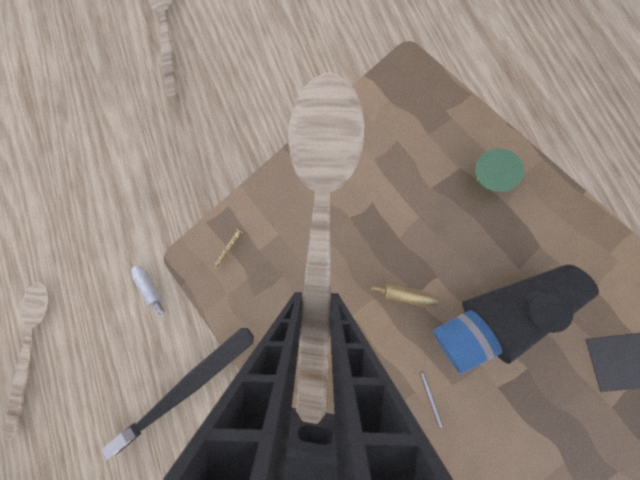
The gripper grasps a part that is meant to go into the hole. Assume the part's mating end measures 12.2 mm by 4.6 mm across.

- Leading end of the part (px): (310, 420)
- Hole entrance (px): (315, 434)
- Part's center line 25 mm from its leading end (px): (313, 365)
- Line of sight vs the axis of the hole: 44°
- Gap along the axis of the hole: 6.2 mm
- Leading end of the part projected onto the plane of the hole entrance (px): (309, 432)
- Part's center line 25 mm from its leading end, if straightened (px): (311, 367)

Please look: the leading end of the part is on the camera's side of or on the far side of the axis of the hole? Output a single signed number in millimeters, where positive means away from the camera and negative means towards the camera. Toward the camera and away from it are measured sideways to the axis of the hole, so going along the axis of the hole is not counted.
+1.1

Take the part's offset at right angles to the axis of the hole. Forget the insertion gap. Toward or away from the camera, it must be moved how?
Toward the camera

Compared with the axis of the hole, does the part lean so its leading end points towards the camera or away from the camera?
Towards

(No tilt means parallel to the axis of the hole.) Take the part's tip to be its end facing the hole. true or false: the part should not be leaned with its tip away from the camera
false

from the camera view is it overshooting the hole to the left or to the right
to the left

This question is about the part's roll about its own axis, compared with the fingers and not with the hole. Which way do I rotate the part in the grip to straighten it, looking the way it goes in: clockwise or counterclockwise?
counterclockwise

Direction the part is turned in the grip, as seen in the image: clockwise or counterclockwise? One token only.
clockwise

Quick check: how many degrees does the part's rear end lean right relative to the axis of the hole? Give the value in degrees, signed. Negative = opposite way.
+1
